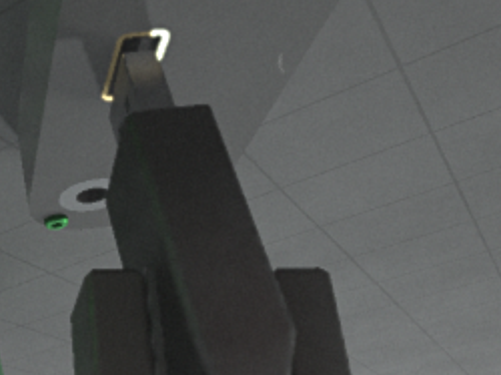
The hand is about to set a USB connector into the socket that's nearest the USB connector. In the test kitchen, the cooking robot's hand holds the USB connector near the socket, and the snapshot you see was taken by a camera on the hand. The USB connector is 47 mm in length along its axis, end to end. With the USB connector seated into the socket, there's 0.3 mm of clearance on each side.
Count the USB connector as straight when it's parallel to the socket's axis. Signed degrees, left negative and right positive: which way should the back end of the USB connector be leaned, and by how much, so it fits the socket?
-4°
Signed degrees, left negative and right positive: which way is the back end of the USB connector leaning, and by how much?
+4°
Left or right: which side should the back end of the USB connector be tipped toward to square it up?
Left
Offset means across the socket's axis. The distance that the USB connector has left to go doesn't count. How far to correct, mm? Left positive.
-0.8 mm
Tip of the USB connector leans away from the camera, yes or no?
Yes
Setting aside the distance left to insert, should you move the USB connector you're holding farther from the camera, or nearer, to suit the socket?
Nearer
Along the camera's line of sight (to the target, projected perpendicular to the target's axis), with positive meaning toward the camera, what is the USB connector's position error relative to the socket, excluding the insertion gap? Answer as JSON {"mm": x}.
{"mm": -2.1}
